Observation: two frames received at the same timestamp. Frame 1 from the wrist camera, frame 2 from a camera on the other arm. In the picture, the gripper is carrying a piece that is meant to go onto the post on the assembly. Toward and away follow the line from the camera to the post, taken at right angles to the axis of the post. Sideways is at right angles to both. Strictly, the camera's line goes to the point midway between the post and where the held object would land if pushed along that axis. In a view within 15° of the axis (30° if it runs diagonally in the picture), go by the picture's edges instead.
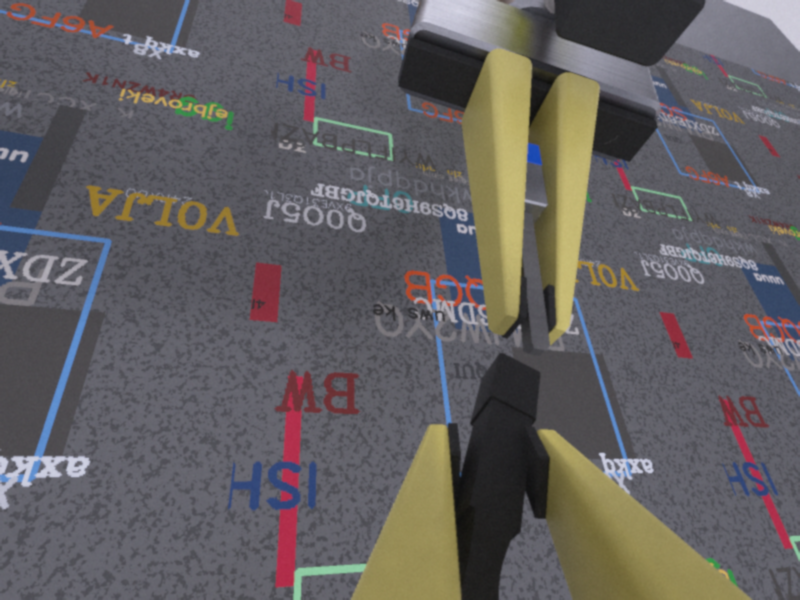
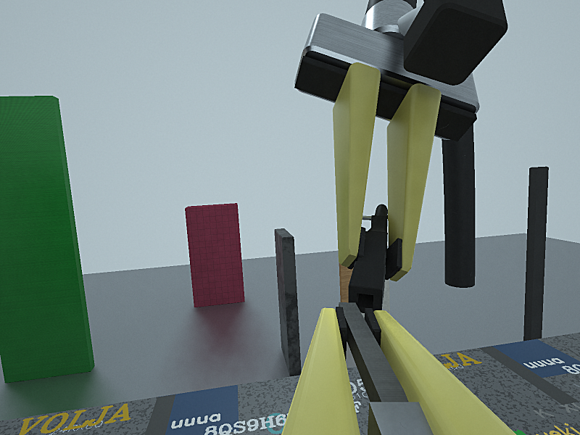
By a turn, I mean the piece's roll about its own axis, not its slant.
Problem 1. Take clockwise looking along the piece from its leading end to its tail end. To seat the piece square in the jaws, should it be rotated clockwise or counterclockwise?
Clockwise

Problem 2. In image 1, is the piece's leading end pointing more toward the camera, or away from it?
Away

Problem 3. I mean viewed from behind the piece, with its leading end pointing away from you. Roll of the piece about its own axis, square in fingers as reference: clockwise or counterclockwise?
Clockwise

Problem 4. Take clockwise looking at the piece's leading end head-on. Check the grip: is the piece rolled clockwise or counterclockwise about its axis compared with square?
Counterclockwise

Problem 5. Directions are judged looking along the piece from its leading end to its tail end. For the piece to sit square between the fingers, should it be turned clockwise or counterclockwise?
Clockwise
